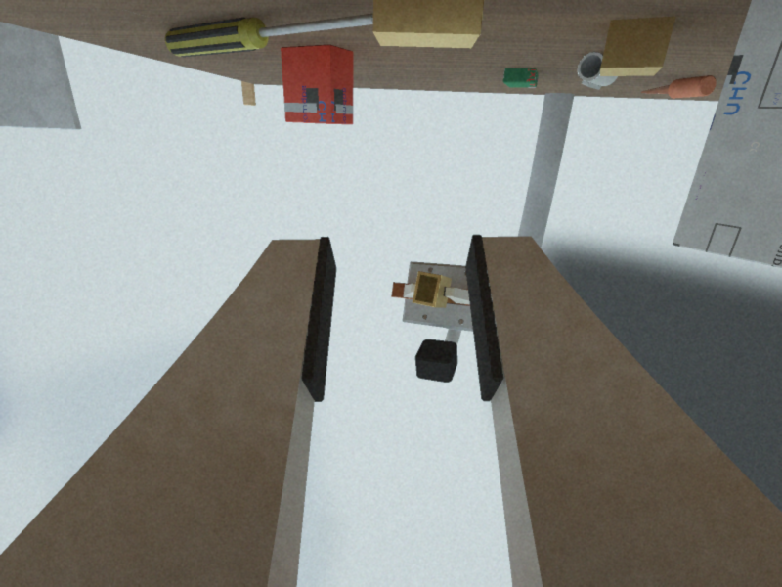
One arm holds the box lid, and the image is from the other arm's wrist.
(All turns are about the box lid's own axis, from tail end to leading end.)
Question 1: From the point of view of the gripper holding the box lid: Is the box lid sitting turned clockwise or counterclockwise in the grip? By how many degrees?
Counterclockwise, 5.2°
